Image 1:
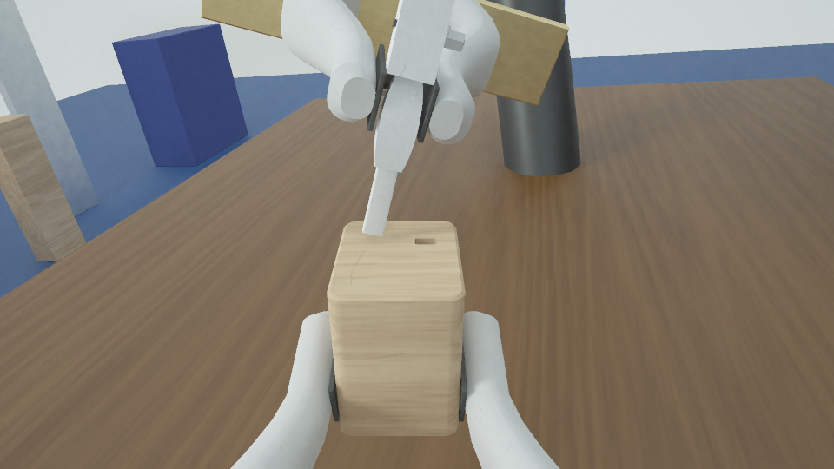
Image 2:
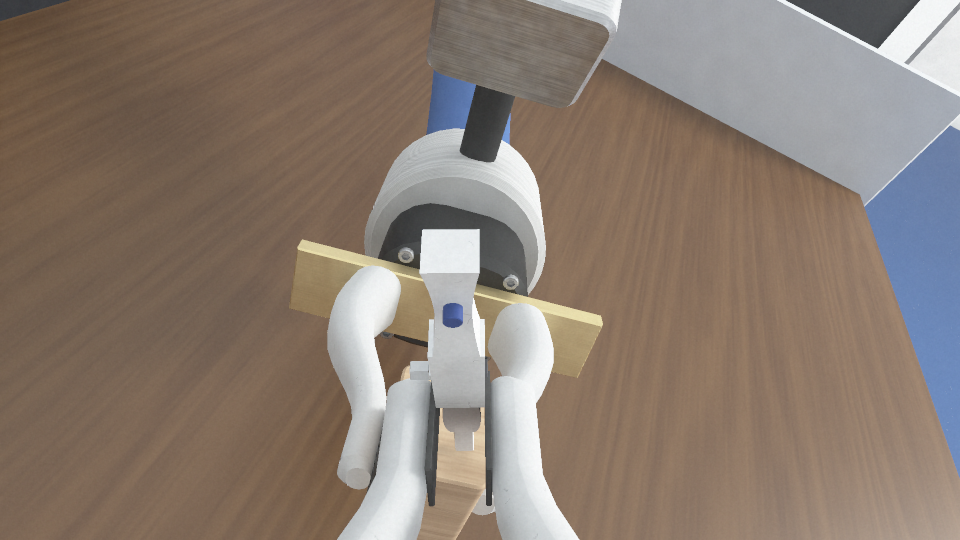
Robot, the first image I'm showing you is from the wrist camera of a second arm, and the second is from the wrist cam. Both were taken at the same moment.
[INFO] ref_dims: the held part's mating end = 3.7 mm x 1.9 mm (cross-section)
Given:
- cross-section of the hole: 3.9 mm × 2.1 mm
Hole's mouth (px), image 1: [426, 241]
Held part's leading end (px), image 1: [372, 233]
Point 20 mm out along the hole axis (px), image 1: [427, 133]
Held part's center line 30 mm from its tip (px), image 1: [411, 63]
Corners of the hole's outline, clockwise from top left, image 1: [415, 238], [436, 238], [437, 244], [415, 244]
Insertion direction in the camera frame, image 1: [0.00, 0.88, 0.48]
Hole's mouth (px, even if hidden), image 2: [417, 435]
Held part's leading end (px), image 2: [464, 446]
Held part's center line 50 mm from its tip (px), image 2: [455, 321]
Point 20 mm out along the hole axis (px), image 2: [438, 378]
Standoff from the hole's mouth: 1.1 mm
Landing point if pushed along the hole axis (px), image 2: [463, 449]
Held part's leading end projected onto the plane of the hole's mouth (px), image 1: [372, 239]
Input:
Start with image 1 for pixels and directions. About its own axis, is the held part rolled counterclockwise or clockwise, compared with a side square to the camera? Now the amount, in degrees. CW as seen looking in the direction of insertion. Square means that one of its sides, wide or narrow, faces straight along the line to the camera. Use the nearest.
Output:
Counterclockwise, 7 degrees
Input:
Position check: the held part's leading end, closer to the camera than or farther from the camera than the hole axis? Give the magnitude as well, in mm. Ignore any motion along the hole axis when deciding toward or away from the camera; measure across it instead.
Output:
Farther, 1.1 mm
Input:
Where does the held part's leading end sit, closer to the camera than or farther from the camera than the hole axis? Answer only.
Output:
Farther
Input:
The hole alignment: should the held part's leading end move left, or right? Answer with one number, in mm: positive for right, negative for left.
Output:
9.6
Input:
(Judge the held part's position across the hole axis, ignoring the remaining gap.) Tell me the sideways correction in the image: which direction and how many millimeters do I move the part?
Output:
Right, 9.6 mm
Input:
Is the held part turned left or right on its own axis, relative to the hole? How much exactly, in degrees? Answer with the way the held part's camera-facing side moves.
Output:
Right, 7 degrees
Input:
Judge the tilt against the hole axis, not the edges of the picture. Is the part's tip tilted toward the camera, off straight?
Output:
Yes.
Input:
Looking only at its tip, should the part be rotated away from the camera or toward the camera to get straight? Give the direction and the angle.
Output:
Away from the camera, 13°
